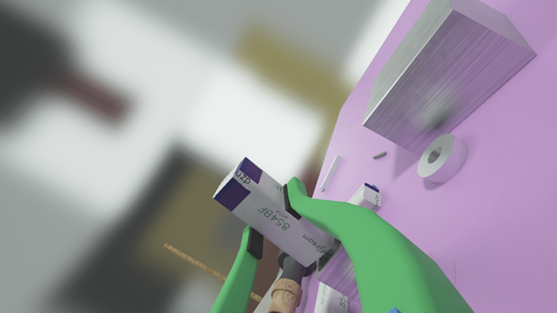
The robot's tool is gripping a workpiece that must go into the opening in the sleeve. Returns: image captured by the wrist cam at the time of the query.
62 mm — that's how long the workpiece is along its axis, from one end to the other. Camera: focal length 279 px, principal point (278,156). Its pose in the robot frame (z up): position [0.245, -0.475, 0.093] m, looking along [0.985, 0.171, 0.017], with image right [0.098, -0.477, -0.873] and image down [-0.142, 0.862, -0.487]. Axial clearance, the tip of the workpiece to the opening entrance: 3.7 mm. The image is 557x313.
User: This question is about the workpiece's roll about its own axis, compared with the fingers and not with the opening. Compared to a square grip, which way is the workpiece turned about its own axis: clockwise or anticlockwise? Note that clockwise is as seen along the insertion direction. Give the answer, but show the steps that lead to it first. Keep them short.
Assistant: Across its tip, its midline runs from (304,257) to (333,234)
Square in the fingers, that would run from (305,259) to (333,231)
So it's rolled about 10° clockwise
Answer: clockwise
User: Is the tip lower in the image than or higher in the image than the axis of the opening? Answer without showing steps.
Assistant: lower
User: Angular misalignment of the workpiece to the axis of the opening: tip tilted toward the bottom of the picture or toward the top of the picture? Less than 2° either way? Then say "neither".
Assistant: down
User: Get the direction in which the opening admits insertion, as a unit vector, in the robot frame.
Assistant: [0.00, 0.00, -1.00]
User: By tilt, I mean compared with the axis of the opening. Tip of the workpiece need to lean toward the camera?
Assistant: Yes
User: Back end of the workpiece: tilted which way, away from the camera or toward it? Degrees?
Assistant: Toward the camera, 14°
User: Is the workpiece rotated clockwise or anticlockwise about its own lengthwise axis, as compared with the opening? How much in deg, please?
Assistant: 0°
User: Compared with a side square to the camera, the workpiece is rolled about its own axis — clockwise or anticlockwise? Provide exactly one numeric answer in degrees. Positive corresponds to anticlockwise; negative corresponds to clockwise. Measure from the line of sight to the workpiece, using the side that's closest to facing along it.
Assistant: -31
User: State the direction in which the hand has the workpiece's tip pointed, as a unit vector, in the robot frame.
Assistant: [0.18, 0.21, -0.96]
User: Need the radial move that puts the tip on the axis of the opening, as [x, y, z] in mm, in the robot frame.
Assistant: [-5.6, -4.6, 0.0]
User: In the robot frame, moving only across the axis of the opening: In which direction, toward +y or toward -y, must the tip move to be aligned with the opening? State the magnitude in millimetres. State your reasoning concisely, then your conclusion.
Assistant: Move toward the bottom of the picture ≈ -2.3 mm, along [-0.36, 0.93, 0.00]
Move further from the camera ≈ -6.9 mm, along [0.93, 0.36, 0.00]
y: -2.3 × 0.93 + -6.9 × 0.36 = -4.6 mm
Answer: -y, 4.6 mm
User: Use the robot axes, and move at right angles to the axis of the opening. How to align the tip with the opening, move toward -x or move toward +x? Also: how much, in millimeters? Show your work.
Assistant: Move toward the bottom of the picture ≈ -2.3 mm, along [-0.36, 0.93, 0.00]
Move further from the camera ≈ -6.9 mm, along [0.93, 0.36, 0.00]
x: -2.3 × -0.36 + -6.9 × 0.93 = -5.6 mm
Answer: -x, 5.6 mm
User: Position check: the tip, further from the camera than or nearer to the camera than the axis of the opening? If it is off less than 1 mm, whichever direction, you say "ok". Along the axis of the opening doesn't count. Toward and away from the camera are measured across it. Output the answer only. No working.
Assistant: further
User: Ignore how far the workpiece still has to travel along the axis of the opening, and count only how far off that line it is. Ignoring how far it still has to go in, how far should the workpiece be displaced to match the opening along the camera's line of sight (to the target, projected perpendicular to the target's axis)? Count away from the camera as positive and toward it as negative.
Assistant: -6.9 mm
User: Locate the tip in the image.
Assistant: (319,245)
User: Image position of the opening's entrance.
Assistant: (330,247)
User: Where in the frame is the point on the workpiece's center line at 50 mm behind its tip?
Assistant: (247,190)
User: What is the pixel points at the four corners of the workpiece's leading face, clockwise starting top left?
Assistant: (305,246), (332,223), (335,245), (304,269)
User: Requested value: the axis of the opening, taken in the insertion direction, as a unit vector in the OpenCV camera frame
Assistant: [0.87, 0.49, -0.02]
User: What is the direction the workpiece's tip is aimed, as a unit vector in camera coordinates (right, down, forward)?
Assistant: [0.76, 0.63, 0.20]
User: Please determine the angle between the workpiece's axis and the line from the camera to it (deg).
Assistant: 61°
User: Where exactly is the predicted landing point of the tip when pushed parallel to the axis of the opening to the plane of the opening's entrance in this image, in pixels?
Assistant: (325,249)
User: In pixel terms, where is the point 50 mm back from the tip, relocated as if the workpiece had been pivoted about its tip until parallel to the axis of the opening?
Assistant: (239,200)
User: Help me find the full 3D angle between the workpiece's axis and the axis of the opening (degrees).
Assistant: 16°
